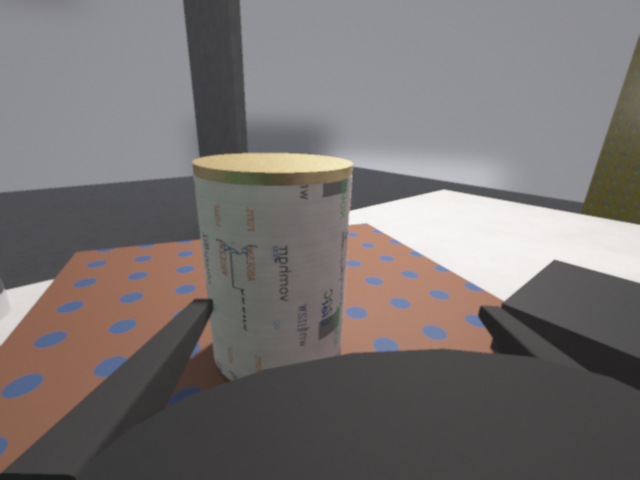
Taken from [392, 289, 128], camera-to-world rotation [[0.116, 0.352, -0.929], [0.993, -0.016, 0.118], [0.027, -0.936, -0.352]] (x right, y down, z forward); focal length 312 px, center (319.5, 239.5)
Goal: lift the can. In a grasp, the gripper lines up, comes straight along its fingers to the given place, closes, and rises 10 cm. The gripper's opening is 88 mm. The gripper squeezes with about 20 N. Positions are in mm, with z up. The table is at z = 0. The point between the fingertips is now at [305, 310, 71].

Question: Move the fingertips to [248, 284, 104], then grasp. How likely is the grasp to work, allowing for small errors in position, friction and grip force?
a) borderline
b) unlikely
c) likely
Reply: c
